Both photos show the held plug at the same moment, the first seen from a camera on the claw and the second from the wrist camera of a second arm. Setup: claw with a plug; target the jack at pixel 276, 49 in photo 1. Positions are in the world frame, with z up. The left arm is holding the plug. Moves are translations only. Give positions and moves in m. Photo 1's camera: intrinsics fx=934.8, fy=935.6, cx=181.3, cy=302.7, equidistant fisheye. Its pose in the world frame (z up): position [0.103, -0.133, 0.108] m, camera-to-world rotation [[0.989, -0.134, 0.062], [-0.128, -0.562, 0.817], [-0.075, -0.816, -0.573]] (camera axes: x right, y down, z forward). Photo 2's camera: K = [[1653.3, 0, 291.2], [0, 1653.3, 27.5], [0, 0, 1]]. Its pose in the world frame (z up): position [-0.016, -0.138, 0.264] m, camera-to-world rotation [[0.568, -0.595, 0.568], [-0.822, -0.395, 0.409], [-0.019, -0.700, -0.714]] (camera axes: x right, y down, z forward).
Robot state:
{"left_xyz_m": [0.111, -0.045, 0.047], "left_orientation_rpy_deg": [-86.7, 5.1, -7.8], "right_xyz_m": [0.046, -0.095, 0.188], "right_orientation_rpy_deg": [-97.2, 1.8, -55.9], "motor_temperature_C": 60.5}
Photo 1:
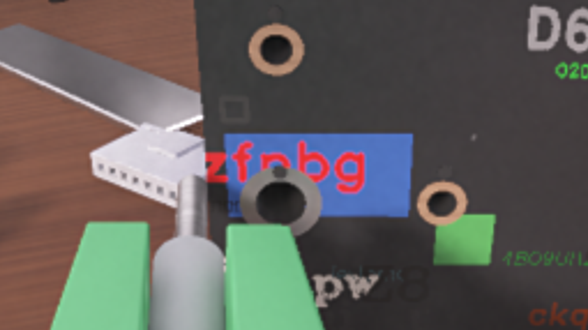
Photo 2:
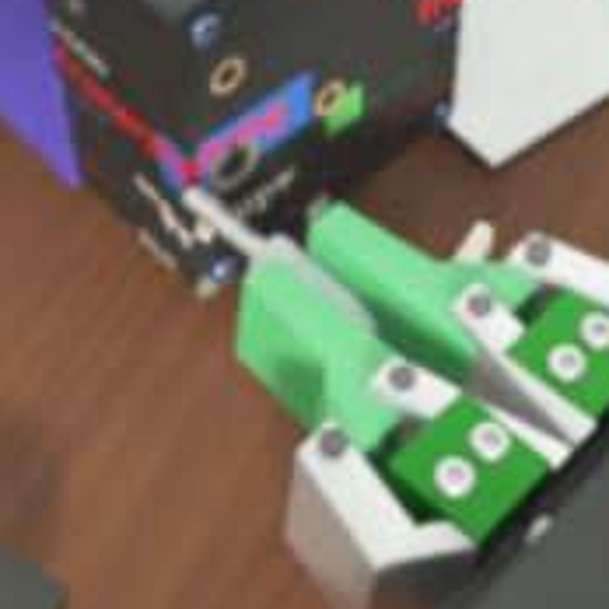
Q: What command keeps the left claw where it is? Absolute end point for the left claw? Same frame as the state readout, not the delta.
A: [0.111, -0.045, 0.047]
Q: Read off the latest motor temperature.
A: 60.5 C
